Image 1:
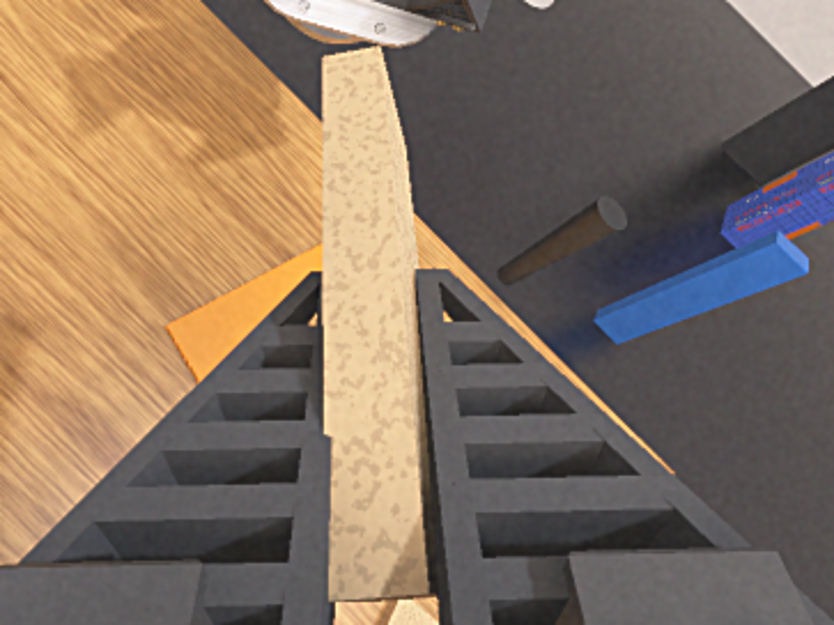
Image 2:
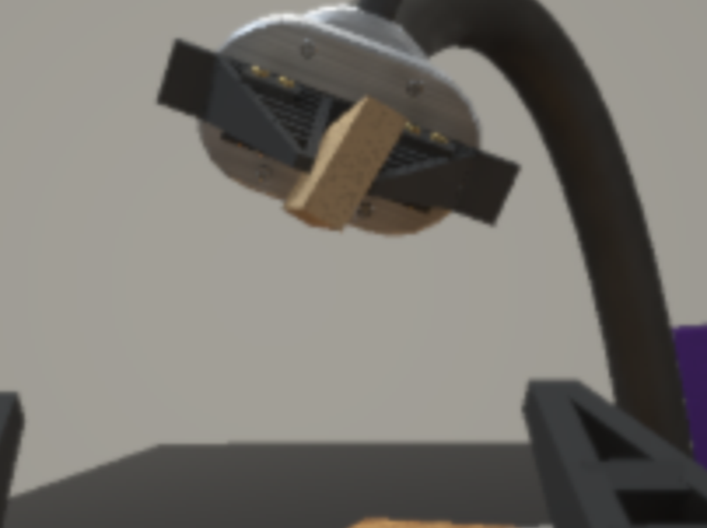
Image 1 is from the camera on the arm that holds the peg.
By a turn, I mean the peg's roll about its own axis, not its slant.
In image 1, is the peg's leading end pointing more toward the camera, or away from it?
away
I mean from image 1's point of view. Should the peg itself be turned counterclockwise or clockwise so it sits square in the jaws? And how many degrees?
clockwise, 11°
